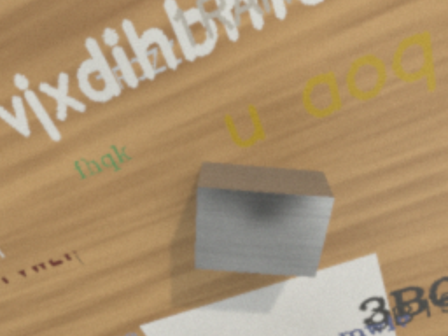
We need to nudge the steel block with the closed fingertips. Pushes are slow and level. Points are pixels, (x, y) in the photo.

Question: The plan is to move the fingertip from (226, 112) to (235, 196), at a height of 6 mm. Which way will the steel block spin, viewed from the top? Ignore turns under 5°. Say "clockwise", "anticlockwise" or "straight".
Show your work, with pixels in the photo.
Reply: In the photo, it goes mostly down.
The center of mass is at (259, 219). Projected to the push's height, it's at (258, 213).
The push's line passes left of the center of mass.
Pushing down, left of the center of mass, turns it counterclockwise.
Answer: anticlockwise
